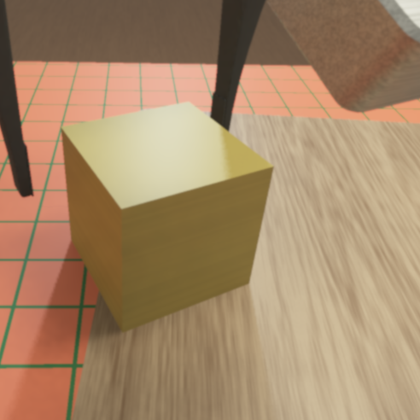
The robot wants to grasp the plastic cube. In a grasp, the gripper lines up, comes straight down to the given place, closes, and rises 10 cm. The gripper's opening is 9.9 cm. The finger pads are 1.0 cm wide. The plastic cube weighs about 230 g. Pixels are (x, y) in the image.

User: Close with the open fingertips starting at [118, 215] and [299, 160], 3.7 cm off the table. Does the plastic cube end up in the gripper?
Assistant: No
